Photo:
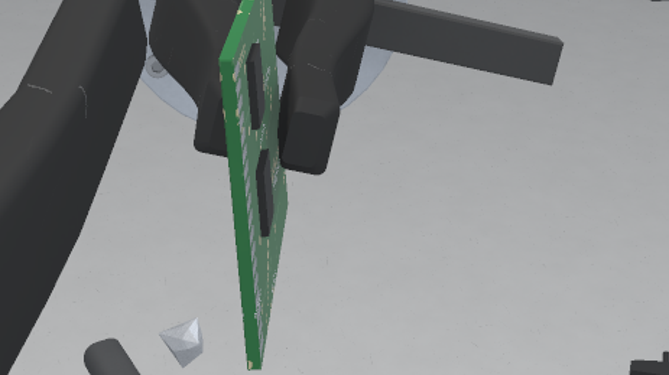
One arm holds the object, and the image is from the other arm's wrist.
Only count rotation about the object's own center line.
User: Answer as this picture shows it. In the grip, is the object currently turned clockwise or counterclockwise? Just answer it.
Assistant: Counterclockwise

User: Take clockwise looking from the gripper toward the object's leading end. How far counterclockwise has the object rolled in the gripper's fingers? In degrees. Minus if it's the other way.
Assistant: -17.7
